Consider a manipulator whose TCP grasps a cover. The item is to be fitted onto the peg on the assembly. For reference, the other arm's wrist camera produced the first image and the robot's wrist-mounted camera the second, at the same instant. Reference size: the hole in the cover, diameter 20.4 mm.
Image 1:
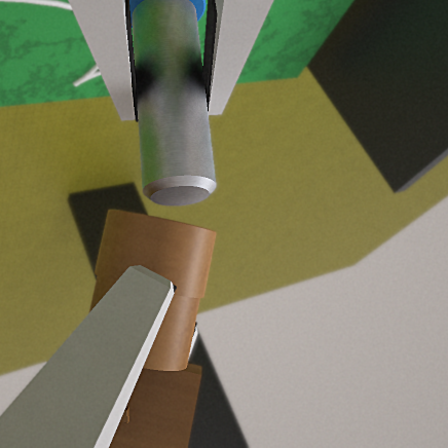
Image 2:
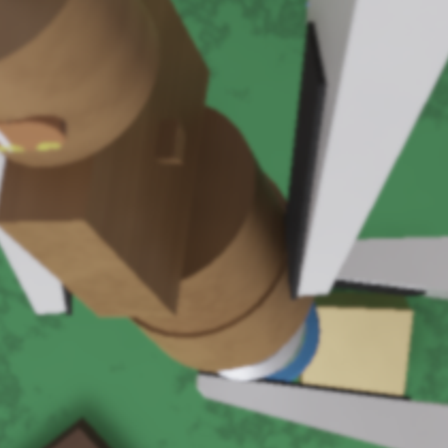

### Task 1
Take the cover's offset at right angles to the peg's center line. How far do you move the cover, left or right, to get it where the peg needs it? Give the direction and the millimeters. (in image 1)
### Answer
5.1 mm right
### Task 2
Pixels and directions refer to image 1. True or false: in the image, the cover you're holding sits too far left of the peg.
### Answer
True
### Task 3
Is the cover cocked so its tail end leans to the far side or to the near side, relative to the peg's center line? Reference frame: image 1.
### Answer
Far side
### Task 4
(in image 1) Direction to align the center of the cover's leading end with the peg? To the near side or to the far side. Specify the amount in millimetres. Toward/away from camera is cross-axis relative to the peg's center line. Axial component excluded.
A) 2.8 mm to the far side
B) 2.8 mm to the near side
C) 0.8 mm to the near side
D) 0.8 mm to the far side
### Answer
B
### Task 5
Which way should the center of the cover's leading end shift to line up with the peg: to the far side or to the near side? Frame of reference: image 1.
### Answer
Near side
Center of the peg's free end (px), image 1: [179, 196]
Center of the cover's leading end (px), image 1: [162, 220]
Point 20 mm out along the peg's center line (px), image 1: [186, 272]
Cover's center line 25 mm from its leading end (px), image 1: [142, 315]
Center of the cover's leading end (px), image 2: [227, 286]
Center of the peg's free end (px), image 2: [243, 320]
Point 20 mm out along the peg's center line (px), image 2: [235, 316]
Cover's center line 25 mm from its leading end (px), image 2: [178, 222]
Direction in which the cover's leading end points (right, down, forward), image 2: [0.37, 0.25, 0.89]
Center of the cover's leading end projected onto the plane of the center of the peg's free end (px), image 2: [229, 288]
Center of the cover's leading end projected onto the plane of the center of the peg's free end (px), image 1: [160, 201]
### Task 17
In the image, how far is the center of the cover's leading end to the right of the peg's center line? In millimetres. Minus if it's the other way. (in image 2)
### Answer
-2.4
